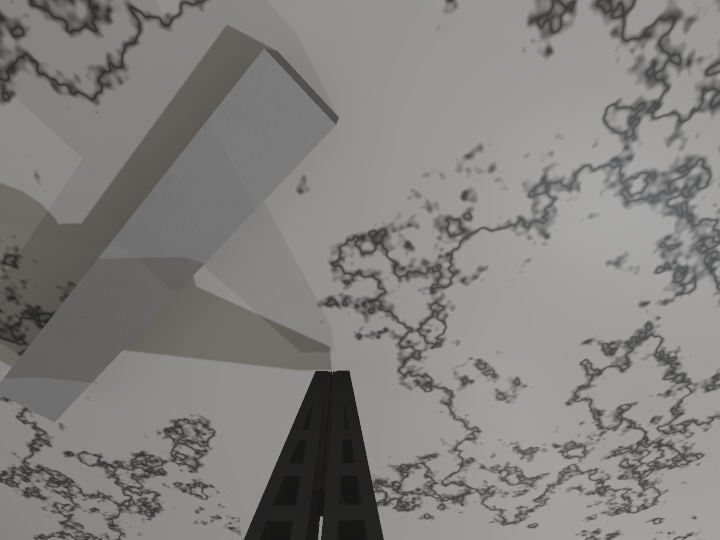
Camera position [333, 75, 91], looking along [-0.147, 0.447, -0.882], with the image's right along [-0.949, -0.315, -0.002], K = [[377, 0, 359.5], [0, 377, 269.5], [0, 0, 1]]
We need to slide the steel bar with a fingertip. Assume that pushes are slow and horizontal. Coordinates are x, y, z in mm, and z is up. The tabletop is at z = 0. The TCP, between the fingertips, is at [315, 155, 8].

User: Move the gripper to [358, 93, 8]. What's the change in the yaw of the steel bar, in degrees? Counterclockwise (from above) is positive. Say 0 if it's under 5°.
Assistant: 19

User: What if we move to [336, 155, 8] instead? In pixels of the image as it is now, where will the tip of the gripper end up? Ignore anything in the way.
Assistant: [263, 365]

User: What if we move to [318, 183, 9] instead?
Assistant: [298, 439]

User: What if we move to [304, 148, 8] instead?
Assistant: [373, 374]

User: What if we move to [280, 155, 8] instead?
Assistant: [438, 408]
